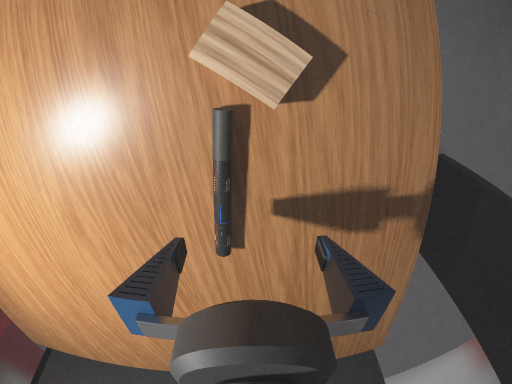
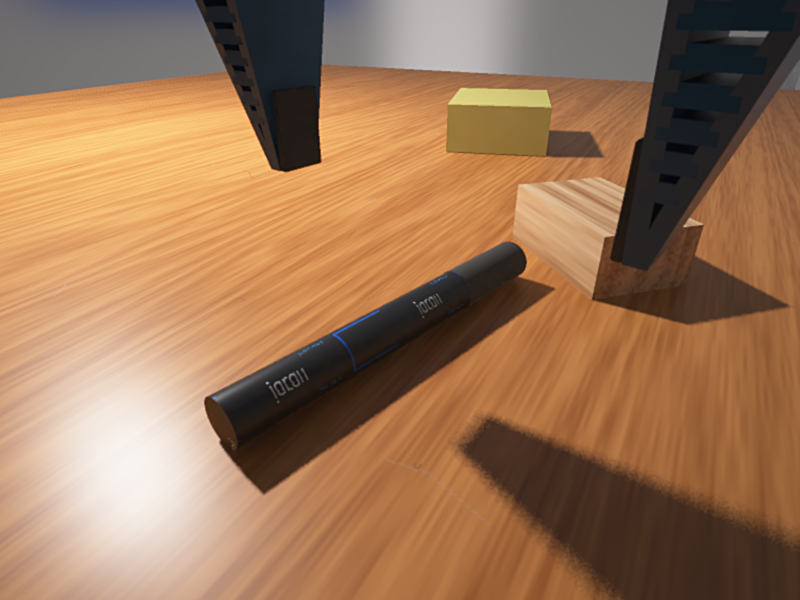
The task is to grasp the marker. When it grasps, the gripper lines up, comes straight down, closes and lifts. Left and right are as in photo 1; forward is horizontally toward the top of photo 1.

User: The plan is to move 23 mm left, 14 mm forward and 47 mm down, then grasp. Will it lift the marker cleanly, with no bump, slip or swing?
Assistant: No.
